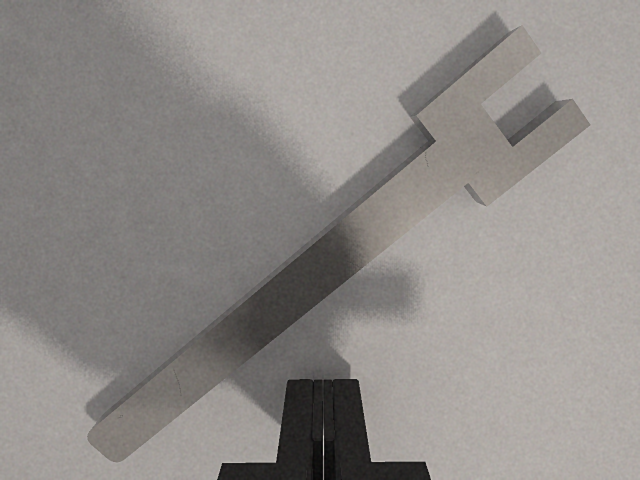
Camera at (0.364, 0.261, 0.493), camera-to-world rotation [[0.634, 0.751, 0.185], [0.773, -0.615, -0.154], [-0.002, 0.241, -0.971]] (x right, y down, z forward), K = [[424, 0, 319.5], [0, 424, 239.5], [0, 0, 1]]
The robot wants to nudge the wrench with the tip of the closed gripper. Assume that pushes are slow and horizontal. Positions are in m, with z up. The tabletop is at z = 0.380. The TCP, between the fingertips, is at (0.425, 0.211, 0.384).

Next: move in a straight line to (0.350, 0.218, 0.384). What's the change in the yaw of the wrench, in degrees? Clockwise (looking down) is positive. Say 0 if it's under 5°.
42
